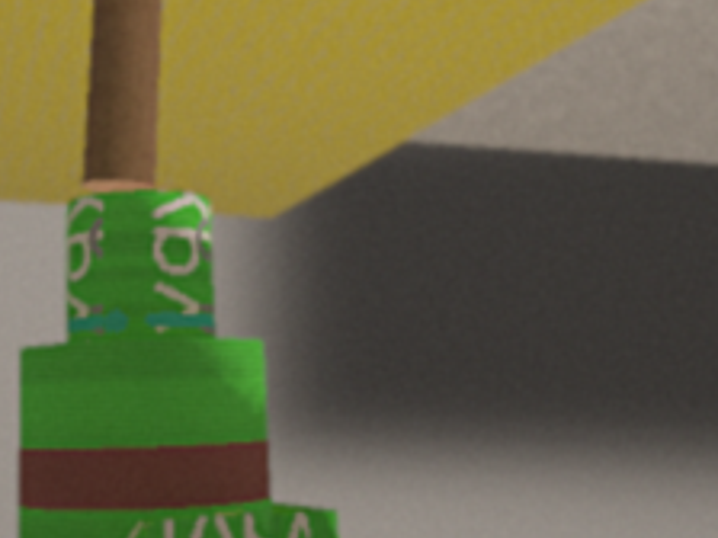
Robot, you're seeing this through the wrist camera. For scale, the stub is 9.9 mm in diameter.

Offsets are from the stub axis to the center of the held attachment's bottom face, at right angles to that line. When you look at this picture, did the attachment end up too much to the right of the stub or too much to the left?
right

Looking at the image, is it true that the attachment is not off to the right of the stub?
No

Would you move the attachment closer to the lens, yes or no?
No

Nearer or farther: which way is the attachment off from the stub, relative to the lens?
Nearer

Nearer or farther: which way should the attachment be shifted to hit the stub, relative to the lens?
Farther

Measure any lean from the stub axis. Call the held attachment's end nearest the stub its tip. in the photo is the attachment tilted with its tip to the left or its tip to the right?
left

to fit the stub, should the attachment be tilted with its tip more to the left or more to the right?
right
